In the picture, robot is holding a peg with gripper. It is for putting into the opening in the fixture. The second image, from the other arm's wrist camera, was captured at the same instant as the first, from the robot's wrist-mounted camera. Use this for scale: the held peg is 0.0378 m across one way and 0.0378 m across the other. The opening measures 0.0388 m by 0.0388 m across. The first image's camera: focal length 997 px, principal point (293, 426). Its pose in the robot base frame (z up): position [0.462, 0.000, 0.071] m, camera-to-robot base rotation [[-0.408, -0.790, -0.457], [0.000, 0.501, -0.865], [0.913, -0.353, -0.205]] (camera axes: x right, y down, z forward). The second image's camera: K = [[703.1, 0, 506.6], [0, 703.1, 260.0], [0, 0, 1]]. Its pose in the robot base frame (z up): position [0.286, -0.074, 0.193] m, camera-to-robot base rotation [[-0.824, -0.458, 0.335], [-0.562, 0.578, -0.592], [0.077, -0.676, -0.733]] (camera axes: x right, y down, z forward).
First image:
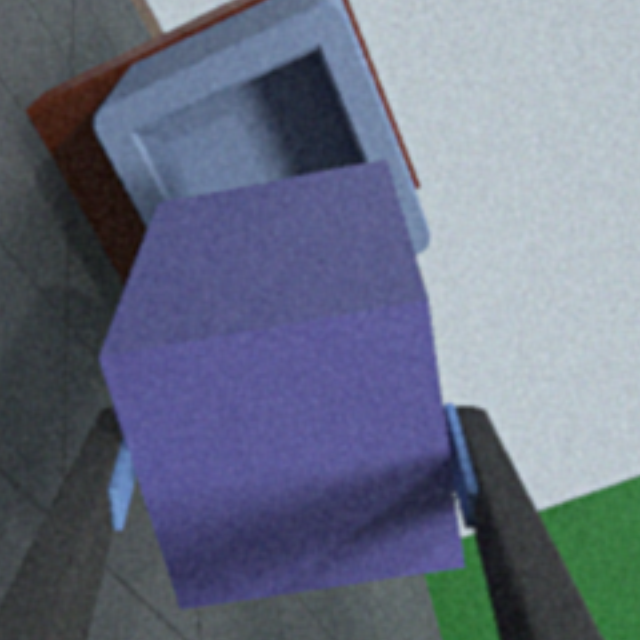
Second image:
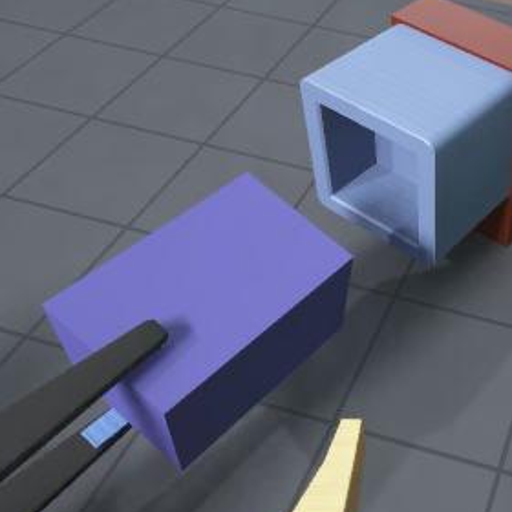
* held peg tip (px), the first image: (293, 288)
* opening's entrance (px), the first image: (267, 183)
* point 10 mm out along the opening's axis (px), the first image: (265, 198)
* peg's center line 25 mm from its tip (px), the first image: (293, 351)
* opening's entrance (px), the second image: (368, 177)
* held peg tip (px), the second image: (297, 253)
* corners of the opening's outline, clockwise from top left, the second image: (317, 104), (414, 155), (416, 246), (330, 196)
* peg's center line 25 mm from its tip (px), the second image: (227, 308)
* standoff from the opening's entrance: 39 mm
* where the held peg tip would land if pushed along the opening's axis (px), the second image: (388, 183)
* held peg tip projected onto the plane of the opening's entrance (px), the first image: (293, 216)

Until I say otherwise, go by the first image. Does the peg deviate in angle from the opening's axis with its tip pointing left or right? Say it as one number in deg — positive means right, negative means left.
0

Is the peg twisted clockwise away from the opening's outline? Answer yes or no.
Yes

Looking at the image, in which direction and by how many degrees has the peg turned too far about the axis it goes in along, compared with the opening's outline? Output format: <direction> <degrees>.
clockwise 13

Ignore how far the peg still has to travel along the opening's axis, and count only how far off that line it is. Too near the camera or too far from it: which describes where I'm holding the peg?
Too far from it.

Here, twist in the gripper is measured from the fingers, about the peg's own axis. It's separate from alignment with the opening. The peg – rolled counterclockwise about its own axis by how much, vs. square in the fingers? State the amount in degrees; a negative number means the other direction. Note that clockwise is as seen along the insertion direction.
11

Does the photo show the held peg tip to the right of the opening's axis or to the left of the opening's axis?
right

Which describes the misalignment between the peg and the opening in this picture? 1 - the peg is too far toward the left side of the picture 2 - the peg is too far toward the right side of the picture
2
